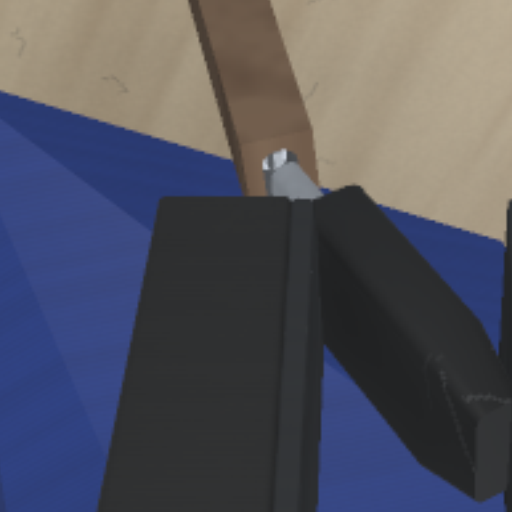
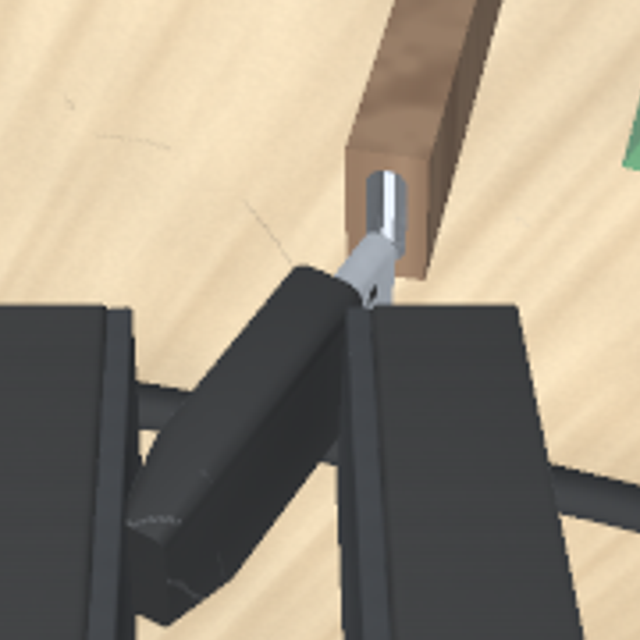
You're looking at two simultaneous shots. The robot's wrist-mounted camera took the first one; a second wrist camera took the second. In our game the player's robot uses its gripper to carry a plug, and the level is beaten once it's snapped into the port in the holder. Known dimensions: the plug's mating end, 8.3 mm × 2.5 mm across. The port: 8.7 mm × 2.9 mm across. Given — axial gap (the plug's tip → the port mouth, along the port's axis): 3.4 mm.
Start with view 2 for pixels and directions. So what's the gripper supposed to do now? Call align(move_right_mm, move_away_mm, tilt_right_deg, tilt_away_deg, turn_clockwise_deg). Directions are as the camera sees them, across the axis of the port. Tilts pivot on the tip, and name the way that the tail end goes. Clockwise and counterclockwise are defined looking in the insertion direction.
align(-0.7, -2.0, 17, -4, -3)
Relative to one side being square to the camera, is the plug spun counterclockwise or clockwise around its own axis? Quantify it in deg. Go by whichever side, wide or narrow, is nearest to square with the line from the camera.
22.5° counterclockwise
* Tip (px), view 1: [286, 201]
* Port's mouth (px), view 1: [284, 189]
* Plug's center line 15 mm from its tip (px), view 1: [388, 321]
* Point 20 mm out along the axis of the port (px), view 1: [341, 377]
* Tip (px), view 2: [379, 273]
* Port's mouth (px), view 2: [386, 216]
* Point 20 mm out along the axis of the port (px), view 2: [320, 434]
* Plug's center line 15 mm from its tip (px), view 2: [265, 420]
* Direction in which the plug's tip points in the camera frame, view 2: [0.53, -0.66, 0.53]
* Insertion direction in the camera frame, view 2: [0.25, -0.74, 0.62]
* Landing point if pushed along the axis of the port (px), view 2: [390, 239]
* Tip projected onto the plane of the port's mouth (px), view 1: [277, 171]
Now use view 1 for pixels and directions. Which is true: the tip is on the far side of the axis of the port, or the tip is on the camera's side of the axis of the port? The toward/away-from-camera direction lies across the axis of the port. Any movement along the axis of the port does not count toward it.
Camera's side
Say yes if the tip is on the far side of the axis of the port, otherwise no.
No
